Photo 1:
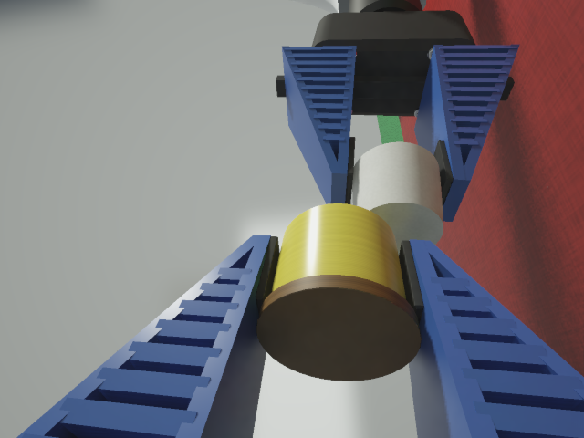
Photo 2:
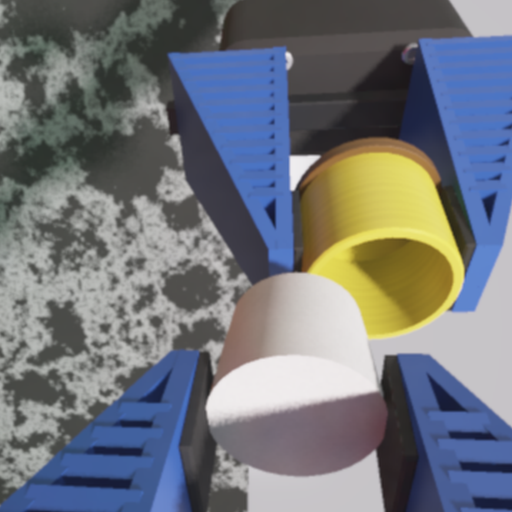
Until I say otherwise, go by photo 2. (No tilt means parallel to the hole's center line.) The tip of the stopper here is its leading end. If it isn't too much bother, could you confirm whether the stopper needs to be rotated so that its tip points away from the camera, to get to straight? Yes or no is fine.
No

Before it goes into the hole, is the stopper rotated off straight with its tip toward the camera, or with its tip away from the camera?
It's rotated with its tip away from the camera.

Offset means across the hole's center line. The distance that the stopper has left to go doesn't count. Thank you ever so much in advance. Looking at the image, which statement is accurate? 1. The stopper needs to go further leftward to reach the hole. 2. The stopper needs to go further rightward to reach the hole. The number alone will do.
2
